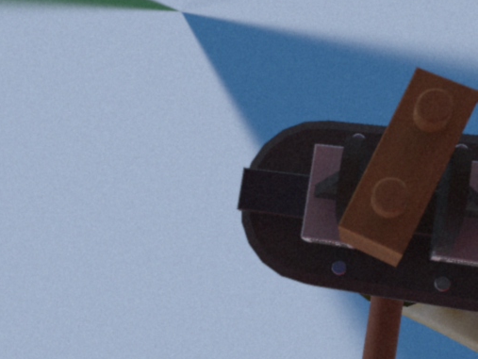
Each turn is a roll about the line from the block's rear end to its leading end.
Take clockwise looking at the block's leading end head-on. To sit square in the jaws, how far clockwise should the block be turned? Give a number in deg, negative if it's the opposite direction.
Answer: -17

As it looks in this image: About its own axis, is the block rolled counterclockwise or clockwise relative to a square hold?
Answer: Clockwise

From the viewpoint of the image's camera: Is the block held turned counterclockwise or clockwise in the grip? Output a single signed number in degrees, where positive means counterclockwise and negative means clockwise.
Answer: -17
